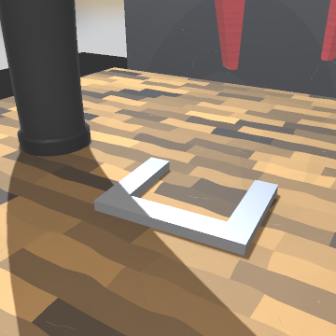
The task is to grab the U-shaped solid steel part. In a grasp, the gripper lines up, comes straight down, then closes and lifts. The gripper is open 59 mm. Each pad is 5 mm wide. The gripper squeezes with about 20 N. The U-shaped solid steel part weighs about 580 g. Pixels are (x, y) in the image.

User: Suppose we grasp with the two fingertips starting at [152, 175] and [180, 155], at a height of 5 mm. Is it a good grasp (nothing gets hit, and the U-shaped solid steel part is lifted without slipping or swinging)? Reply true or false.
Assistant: false
